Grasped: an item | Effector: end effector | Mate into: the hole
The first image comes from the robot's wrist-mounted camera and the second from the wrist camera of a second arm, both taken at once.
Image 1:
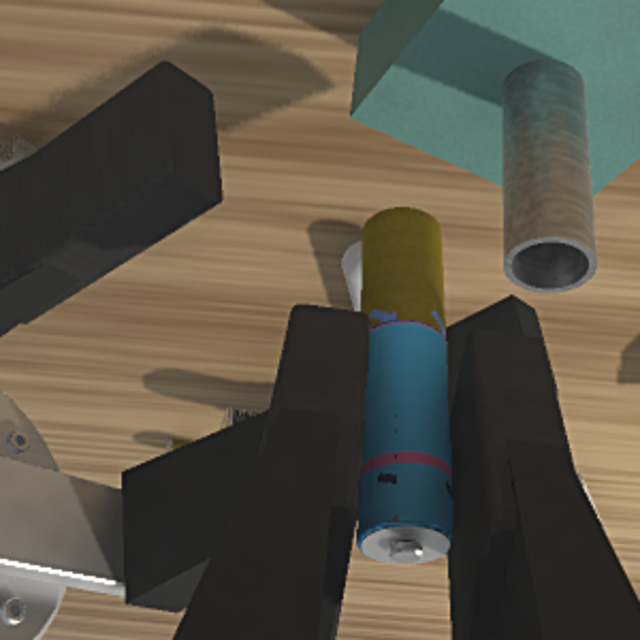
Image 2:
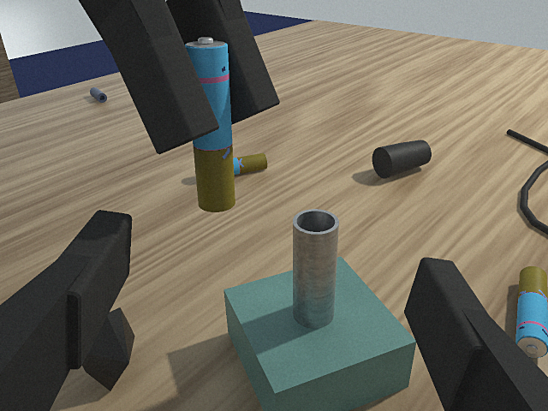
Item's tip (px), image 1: (401, 231)
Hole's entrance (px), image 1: (550, 266)
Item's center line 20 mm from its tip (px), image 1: (403, 357)
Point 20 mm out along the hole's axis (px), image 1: (554, 380)
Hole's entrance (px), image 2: (315, 221)
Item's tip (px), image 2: (217, 204)
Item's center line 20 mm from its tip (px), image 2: (212, 137)
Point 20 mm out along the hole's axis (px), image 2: (317, 162)
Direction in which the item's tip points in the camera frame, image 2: [0.01, 0.89, 0.46]
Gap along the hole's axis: 10.1 mm
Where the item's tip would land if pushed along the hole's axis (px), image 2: (219, 233)
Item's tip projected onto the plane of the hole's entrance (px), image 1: (405, 174)
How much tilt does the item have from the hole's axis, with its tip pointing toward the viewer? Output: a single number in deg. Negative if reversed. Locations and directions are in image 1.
-1
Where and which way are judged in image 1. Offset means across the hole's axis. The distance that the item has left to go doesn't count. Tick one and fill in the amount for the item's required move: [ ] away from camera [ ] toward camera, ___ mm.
Away from camera, 20.6 mm
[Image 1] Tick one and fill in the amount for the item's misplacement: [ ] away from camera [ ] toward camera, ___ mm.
Toward camera, 20.6 mm
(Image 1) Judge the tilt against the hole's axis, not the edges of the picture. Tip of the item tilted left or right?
Left
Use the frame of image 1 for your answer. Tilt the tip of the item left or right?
Right
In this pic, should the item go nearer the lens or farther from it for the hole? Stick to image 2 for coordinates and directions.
Farther
